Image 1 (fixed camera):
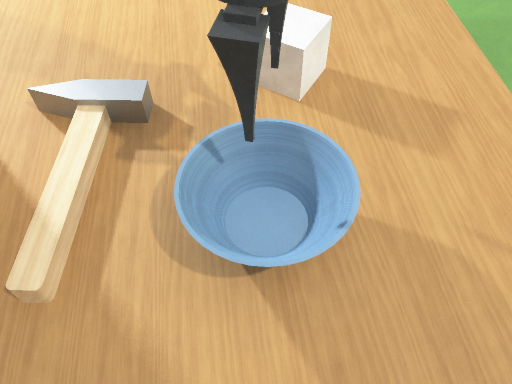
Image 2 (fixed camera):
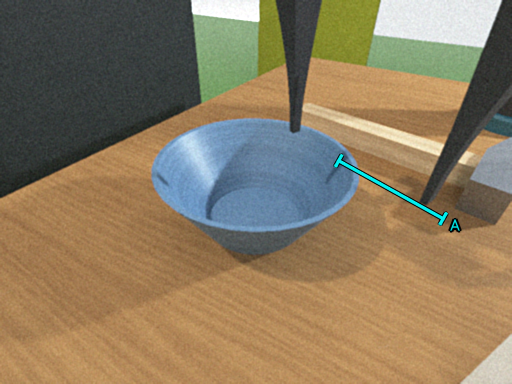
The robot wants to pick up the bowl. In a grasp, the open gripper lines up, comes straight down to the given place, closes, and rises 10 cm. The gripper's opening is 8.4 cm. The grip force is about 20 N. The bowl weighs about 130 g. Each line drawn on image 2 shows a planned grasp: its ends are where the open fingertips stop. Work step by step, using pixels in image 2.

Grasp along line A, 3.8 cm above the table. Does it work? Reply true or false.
Open fingertips: (338, 160) and (443, 218)
Way in: a finger hits the bowl at (340, 144).
Answer: false
